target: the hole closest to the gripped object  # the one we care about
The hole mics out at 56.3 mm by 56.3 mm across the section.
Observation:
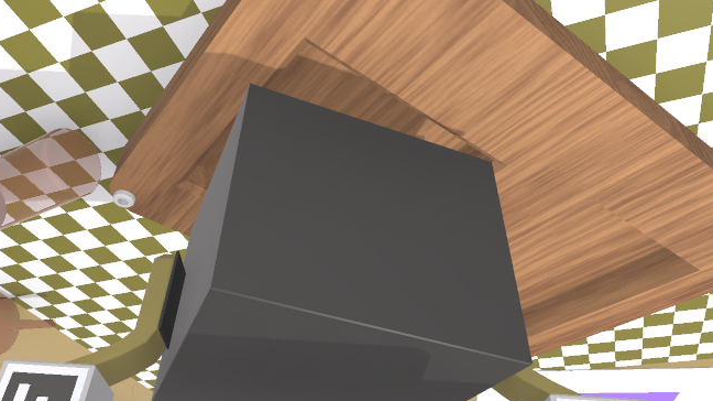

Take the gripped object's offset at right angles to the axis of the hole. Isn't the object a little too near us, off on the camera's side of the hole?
Yes
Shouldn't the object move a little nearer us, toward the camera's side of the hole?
No
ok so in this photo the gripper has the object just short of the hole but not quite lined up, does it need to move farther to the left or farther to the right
farther to the right
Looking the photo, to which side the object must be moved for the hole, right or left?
Right
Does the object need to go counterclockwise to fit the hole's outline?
No
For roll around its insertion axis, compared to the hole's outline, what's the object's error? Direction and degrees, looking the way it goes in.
Counterclockwise 15°
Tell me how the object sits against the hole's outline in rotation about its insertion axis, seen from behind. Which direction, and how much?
Counterclockwise, 15 degrees
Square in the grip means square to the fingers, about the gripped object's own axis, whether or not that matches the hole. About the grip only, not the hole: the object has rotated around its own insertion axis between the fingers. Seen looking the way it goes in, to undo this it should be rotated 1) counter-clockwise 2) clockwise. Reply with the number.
1
